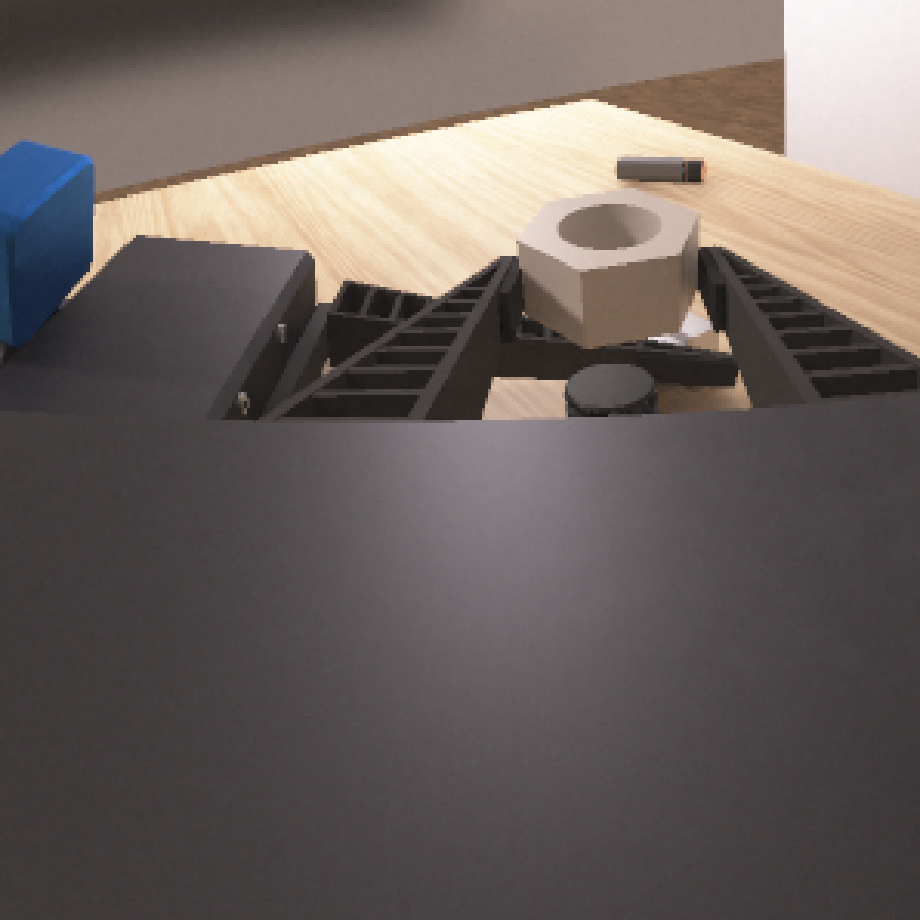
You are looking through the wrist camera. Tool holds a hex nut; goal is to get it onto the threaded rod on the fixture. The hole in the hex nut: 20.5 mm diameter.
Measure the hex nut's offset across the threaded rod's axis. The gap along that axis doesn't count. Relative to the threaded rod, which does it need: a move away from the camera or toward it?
toward

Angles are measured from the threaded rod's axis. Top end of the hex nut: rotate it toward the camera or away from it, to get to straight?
Away

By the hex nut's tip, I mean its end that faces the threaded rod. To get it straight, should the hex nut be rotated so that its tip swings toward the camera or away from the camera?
Toward the camera

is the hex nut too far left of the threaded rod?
no

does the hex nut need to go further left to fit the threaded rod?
yes

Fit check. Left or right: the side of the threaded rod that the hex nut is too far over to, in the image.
Right
